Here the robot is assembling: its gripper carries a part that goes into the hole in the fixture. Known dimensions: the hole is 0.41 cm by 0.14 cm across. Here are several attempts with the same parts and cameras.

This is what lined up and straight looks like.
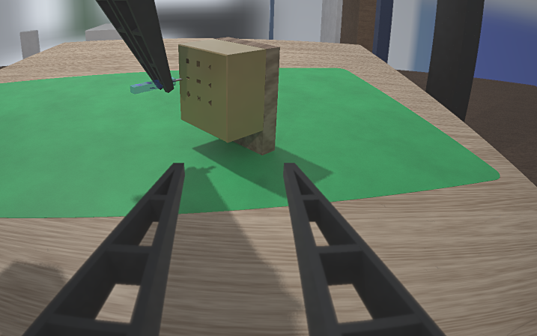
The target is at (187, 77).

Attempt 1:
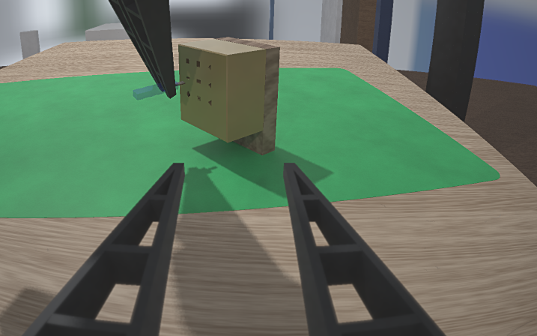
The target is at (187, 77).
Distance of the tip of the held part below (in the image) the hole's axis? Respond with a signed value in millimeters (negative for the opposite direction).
2.7

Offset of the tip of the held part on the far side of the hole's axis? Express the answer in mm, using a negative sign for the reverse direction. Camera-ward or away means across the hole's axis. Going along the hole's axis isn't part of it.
-1.6

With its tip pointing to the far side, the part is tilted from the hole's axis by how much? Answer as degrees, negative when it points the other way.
0
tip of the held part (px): (183, 82)
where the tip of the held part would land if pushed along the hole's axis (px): (189, 81)

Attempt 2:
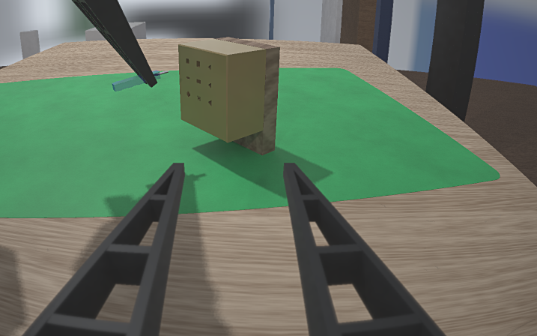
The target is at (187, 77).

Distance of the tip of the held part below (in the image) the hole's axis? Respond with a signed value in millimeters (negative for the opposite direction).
-7.4

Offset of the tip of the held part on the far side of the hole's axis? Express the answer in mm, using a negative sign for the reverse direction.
-2.5

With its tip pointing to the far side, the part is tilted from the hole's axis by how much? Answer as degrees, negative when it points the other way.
-10
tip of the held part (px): (167, 71)
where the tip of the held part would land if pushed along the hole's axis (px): (187, 67)

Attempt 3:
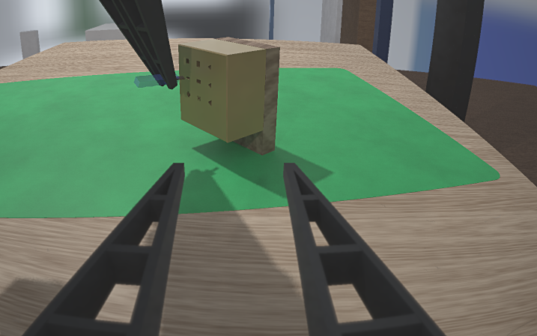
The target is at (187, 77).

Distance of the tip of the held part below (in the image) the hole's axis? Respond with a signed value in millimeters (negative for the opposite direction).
-0.8

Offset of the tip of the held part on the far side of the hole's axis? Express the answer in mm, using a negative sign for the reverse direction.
-2.3

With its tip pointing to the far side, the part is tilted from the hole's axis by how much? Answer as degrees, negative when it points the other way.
7
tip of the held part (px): (183, 77)
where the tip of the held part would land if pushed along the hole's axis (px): (189, 76)

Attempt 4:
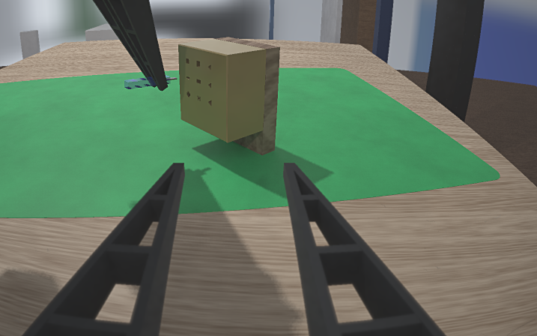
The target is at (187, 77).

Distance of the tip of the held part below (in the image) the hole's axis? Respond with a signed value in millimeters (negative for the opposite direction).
-1.5

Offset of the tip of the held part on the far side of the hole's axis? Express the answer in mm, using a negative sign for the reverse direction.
0.8

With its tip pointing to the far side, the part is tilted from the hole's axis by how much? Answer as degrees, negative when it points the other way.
2
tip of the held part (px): (175, 78)
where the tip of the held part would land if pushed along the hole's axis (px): (187, 76)

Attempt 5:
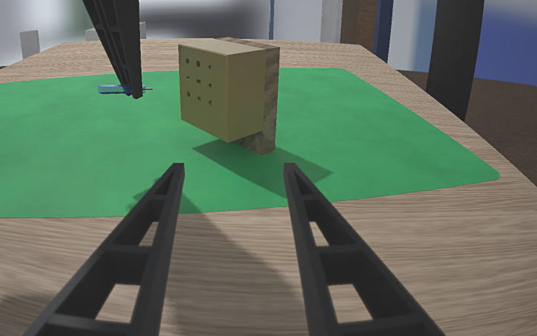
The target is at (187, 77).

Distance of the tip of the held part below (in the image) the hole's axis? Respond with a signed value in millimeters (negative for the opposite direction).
2.1

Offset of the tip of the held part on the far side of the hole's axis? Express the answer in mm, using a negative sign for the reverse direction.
2.9

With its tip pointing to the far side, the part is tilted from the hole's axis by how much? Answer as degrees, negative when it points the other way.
7
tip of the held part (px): (151, 88)
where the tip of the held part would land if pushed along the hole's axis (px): (186, 81)

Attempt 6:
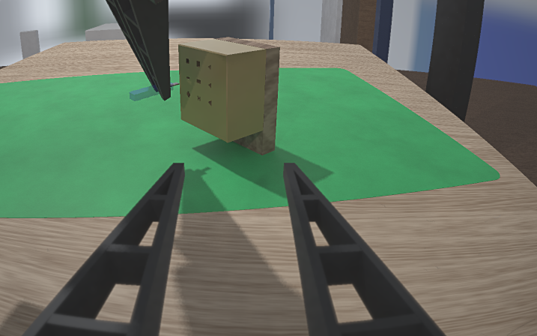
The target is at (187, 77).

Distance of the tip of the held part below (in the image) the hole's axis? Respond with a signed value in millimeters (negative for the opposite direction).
2.4

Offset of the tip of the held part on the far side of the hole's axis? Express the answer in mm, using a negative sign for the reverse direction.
0.4

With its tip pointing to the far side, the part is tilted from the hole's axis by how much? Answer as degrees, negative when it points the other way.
7
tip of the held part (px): (177, 83)
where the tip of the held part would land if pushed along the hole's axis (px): (188, 81)

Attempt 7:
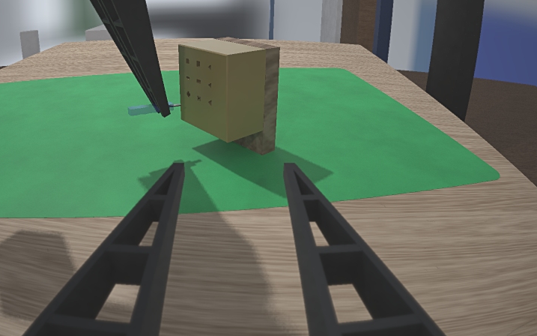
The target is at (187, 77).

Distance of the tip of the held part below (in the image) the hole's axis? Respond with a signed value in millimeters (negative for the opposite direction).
18.2

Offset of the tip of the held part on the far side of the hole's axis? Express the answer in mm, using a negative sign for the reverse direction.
8.2

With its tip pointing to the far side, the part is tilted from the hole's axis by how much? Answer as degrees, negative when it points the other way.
-5
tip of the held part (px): (180, 104)
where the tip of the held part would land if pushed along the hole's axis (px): (187, 102)
